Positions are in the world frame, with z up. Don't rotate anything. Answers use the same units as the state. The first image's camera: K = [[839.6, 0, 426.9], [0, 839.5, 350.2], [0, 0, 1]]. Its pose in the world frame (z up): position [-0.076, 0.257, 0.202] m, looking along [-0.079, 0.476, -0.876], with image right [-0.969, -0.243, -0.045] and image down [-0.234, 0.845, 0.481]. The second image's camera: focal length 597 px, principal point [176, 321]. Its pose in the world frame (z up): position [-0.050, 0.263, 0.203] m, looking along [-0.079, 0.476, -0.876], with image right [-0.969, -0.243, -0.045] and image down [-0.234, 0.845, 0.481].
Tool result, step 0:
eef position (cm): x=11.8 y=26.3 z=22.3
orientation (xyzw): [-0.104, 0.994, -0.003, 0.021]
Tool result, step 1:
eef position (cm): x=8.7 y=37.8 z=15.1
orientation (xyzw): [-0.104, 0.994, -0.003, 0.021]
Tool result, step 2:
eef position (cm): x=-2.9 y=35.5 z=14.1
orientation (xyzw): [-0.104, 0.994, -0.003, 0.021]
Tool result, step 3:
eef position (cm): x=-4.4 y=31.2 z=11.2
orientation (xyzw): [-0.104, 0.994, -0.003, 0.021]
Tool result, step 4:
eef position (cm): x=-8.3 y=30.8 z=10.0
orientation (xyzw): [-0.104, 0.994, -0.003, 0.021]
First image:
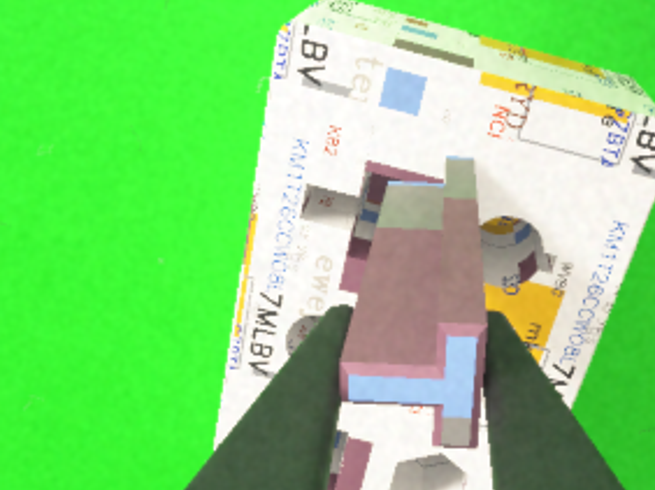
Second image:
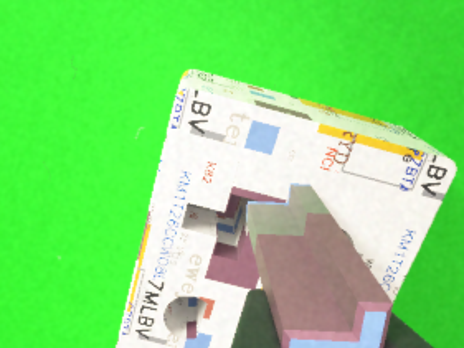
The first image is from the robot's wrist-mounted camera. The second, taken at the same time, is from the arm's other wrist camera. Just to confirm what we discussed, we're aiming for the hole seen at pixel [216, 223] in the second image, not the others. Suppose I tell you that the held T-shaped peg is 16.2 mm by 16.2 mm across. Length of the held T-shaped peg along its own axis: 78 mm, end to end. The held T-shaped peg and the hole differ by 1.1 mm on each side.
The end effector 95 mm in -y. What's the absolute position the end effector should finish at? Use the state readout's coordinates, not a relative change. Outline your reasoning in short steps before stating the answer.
Now at x=-8.3 y=30.8 z=10.0
Move by x=0.0 y=-9.5 z=0.0
x: -8.3 + 0.0 = -8.3
y: 30.8 - 9.5 = 21.3
z: 10.0 + 0.0 = 10.0
Answer: x=-8.3 y=21.3 z=10.0

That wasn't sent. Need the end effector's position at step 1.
x=8.7 y=37.8 z=15.1
